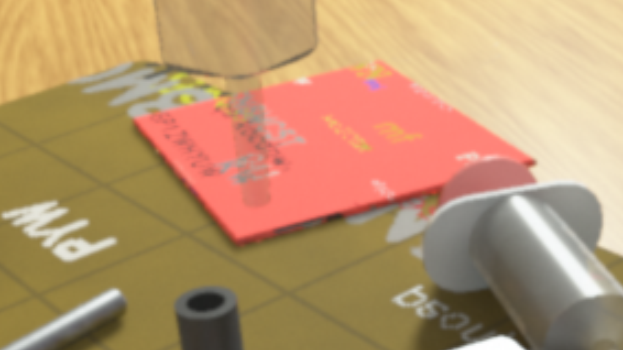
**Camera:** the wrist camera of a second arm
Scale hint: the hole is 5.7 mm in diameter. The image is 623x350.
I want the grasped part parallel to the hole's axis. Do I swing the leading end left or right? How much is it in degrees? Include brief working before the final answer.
Leading end at (256, 202)
20 mm back along its center line: (240, 54)
If it were straight, that would be at (240, 55)
The difference has a component of 0.5 px right
At about 8.14 px/mm, that's 0.5 / 8.14 = 0.1 mm
Its upper end leans asin(0.1 / 20) = 0° that way
=> 0 degrees
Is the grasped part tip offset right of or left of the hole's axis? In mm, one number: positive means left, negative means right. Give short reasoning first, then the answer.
Leading end at (256, 202), hole at (205, 302)
Gap along the axis ≈ 16.0 mm
Pushed straight in, it lands at (268, 306)
Its miss has a component of 62.1 px right
Scale that way ≈ 7.21 px/mm
Offset = 62.1 / 7.21 = 8.6 mm
=> -8.6
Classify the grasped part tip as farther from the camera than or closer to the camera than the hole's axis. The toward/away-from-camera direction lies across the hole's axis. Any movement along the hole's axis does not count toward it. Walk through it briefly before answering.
Leading end at (256, 202), hole at (205, 302)
Gap along the axis ≈ 16.0 mm
Pushed straight in, it lands at (268, 306)
Its miss has a component of 12.7 px closer to the camera
Scale that way ≈ 3.61 px/mm
Offset = 12.7 / 3.61 = 3.5 mm
=> closer
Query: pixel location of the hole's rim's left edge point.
(185, 304)
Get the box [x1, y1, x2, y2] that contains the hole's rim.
[185, 291, 225, 312]
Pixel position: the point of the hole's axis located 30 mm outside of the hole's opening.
(176, 99)
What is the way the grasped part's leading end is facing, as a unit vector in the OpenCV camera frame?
[0.11, 0.86, 0.50]
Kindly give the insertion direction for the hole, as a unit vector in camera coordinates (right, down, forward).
[0.11, 0.85, 0.51]
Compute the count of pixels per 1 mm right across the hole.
7.2
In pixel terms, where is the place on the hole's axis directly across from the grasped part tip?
(190, 199)
